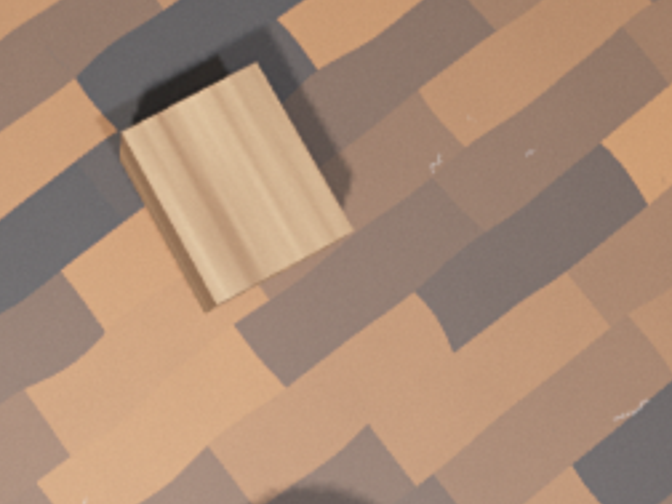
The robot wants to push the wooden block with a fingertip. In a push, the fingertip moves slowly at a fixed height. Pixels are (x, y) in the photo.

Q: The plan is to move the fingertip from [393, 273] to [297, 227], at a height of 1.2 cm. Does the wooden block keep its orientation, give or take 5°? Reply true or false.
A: true
